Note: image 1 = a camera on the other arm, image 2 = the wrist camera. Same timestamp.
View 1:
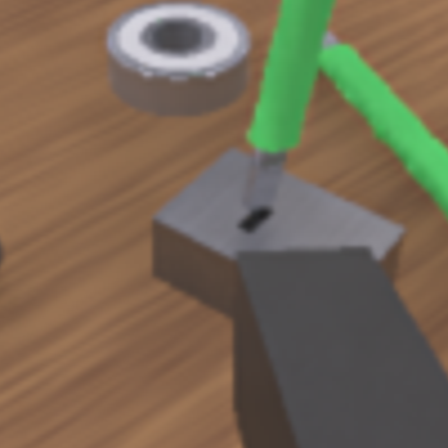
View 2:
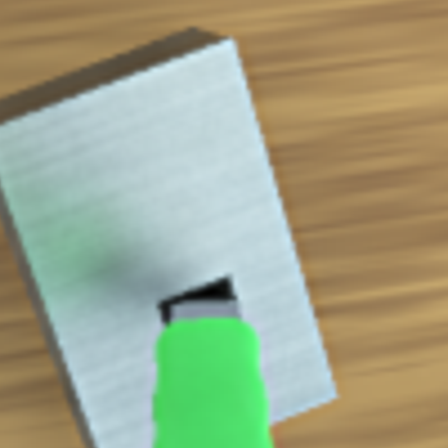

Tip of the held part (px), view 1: [257, 204]
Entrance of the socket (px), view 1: [255, 218]
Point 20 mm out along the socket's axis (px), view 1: [263, 123]
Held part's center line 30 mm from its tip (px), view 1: [299, 38]
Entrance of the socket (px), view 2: [197, 303]
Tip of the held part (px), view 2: [205, 311]
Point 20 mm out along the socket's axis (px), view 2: [260, 357]
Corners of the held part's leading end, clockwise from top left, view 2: [171, 303], [239, 300], [239, 319], [172, 322]
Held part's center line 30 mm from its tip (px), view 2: [210, 426]
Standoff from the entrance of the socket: 3.1 mm
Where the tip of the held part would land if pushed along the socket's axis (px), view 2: [197, 304]
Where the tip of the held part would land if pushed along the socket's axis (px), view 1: [256, 218]

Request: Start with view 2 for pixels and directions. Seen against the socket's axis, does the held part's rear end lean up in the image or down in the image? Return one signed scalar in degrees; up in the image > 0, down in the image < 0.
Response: -3

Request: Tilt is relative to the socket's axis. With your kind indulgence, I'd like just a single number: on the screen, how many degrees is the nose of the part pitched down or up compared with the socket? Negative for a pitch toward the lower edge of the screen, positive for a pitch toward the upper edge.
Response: +3°

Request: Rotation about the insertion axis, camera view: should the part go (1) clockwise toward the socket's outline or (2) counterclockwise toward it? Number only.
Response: 2

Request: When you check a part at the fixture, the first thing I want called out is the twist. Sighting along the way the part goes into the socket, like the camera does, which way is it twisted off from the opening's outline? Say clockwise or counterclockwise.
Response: clockwise

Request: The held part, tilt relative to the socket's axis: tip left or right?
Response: Right
